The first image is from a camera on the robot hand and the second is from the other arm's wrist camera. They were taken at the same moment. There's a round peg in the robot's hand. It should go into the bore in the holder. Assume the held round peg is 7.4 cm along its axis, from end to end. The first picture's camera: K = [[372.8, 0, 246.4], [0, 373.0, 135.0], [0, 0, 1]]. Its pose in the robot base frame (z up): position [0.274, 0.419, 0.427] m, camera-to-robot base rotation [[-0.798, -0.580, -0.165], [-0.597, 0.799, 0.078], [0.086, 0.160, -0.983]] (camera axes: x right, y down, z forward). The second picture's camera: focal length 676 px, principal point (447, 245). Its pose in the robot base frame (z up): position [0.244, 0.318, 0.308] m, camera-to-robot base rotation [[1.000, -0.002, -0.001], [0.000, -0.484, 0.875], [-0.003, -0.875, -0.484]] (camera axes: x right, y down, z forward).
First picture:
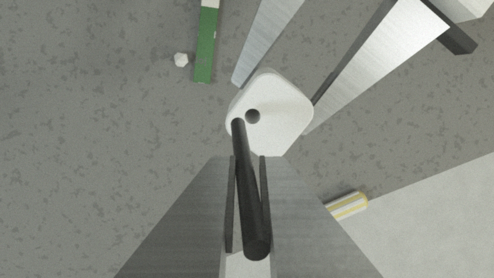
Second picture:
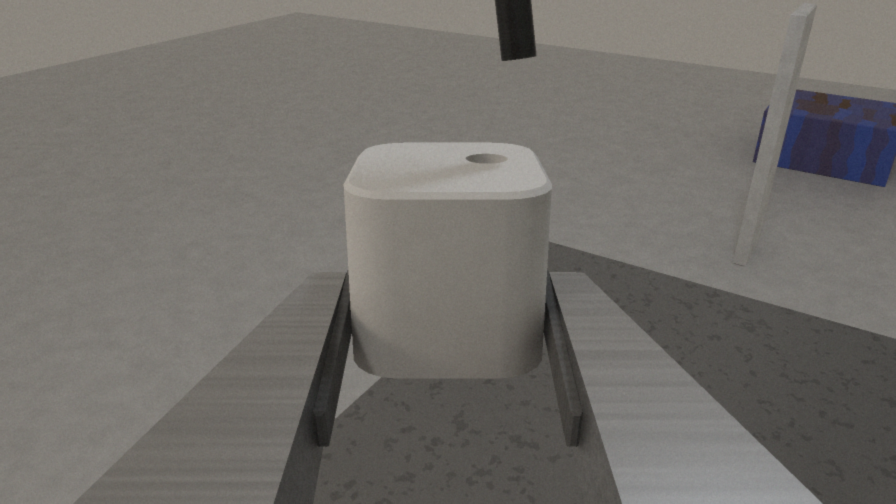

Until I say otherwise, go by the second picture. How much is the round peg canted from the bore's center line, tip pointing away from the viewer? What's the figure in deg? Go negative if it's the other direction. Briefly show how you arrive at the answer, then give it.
If it were straight, the round peg would be seen about 85° from end-on
It's seen about 87° from end-on
Its tail end leans 87 - 85 = 2° away from the viewer, so its tip points toward the viewer
Answer: -2
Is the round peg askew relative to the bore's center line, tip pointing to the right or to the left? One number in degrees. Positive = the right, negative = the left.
8
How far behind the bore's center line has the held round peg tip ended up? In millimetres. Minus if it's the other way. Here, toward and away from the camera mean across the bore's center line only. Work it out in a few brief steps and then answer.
The second picture: tip at (519, 58), bore at (486, 158)
The first picture: tip at (237, 124), bore at (252, 116)
Let g be the gap along the axis, d the offset away from the second picture's camera, and s the offset to the right in the second picture
s ≈ 4.8 mm
In the second picture it looks 16.1 mm out along the axis: 0.97 g + 0.23 d - 0.01 s = 16.1
In the first picture it looks -6.0 mm across the axis (right is positive): -0.72 d - 0.7 s = -6.0
Solving: g = 15.8 mm, d = 3.7 mm
Answer: 3.7
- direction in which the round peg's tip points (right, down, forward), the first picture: [-0.08, -0.39, 0.92]
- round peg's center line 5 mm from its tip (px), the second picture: (515, 26)
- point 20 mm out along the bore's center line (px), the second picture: (489, 32)
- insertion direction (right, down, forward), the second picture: [0.00, 0.93, 0.36]
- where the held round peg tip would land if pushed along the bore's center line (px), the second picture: (515, 153)
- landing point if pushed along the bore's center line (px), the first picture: (238, 115)
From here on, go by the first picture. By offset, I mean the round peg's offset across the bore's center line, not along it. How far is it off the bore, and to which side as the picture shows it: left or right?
6.0 mm to the left
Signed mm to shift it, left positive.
-6.0 mm
